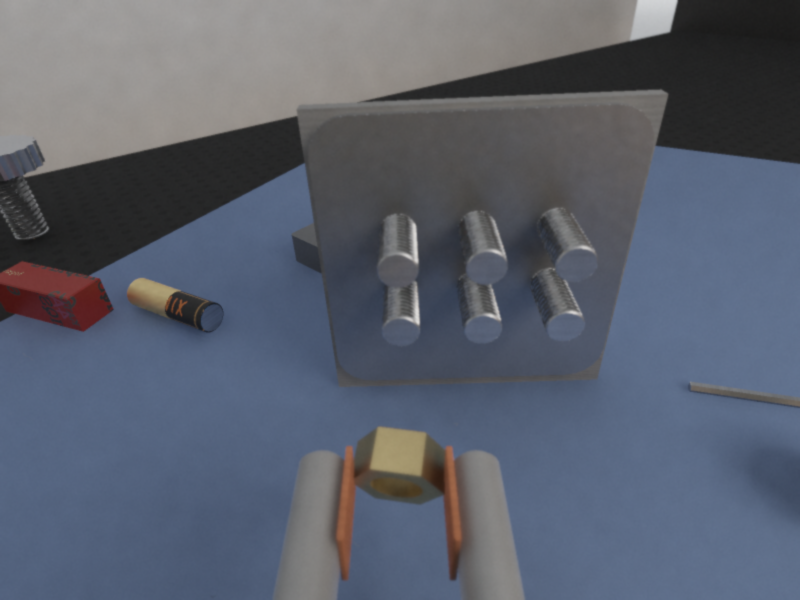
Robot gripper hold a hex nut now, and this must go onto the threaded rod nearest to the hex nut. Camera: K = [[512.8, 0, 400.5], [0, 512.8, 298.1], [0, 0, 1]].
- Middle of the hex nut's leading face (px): (402, 445)
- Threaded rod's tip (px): (400, 332)
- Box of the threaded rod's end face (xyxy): [381, 317, 419, 346]
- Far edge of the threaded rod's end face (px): (400, 346)
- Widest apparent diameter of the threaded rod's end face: 38 px
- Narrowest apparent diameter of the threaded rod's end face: 29 px
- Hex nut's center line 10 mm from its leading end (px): (396, 487)
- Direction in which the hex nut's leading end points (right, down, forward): [0.14, -0.77, 0.62]
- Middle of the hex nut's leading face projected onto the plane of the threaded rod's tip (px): (402, 339)
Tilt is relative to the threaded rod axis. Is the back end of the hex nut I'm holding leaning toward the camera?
No.
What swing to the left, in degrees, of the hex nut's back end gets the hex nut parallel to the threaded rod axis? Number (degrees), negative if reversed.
-8.4
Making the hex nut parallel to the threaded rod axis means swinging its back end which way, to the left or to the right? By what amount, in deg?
Right, 8.4°
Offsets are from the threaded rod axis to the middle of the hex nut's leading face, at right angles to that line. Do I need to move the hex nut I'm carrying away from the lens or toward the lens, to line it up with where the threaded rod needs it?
I need to move it toward the lens.
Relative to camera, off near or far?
Far
